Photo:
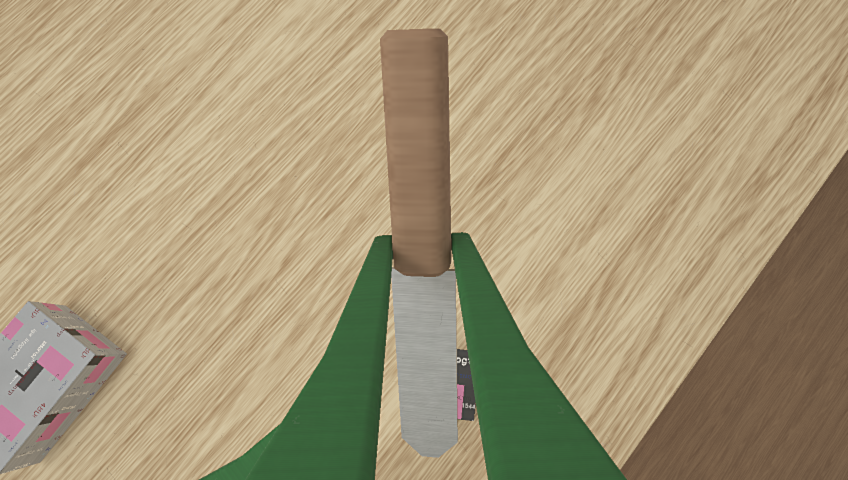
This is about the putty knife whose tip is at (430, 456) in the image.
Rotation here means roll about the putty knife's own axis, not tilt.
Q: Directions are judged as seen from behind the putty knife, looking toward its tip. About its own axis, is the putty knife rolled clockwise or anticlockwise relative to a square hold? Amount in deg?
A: 10° clockwise

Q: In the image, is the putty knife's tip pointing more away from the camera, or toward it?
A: away

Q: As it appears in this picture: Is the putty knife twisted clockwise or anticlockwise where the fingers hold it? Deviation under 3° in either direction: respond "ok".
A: clockwise
